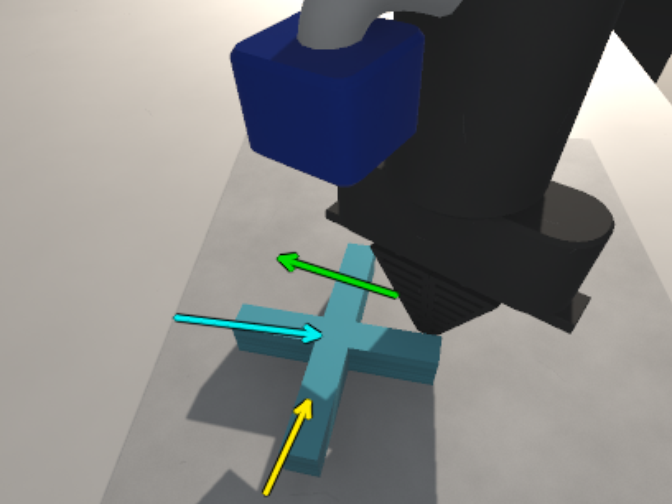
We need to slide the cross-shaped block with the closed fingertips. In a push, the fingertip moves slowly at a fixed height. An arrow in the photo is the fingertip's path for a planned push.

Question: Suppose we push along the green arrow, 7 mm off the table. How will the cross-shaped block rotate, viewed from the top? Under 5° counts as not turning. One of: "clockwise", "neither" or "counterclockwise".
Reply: counterclockwise
